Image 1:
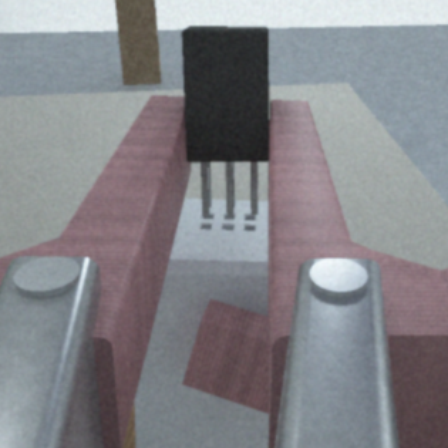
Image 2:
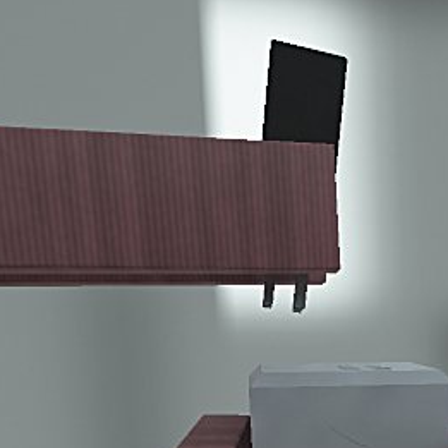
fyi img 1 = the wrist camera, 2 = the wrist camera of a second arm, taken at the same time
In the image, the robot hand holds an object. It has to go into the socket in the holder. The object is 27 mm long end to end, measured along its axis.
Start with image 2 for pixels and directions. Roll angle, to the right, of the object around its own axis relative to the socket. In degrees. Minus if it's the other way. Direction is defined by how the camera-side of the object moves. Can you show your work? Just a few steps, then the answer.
Across its tip, its midline runs from (262, 304) to (303, 310)
Matched to the socket, that would run from (262, 304) to (303, 310)
So it's rolled about 0°
Answer: 0
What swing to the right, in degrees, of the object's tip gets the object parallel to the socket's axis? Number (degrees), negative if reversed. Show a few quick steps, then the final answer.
Tip at (283, 307)
20 mm back along its center line: (300, 129)
If it were straight, that would be at (274, 123)
The difference has a component of 25.6 px to the right
At about 9.17 px/mm, that's 25.6 / 9.17 = 2.8 mm
Its tail end leans asin(2.8 / 20) = 8° that way, so its tip points to the left
Answer: 8
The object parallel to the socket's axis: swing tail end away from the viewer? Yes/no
no
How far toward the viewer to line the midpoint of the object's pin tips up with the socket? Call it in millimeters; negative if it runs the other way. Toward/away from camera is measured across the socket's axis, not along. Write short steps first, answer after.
Image 2: tip at (283, 307), socket at (364, 367)
Image 1: tip at (230, 210), socket at (228, 221)
Let g be the gap along the axis, d the offset away from image 2's camera, and s the offset to the right in image 2
s ≈ -9.2 mm
In image 2 it looks 7.0 mm out along the axis: 1.0 g + 0.05 d = 7.0
In image 1 it looks 0.3 mm across the axis (right is positive): -0.99 d + 0.12 s = 0.3
Solving: g = 7.1 mm, d = -1.4 mm
Answer: -1.4
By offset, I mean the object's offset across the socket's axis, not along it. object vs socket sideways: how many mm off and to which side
9.2 mm, left
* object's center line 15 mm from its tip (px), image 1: (228, 111)
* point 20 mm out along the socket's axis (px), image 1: (232, 107)
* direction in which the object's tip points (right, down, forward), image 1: [-0.02, 0.97, 0.26]
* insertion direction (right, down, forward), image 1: [-0.10, 0.92, 0.38]
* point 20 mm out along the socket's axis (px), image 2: (359, 194)
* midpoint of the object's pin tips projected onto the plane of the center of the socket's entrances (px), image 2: (286, 369)
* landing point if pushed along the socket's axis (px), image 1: (229, 251)
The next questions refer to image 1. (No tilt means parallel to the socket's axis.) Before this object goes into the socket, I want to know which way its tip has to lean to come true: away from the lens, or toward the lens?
Away from the lens
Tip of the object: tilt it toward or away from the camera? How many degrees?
Away, 8°
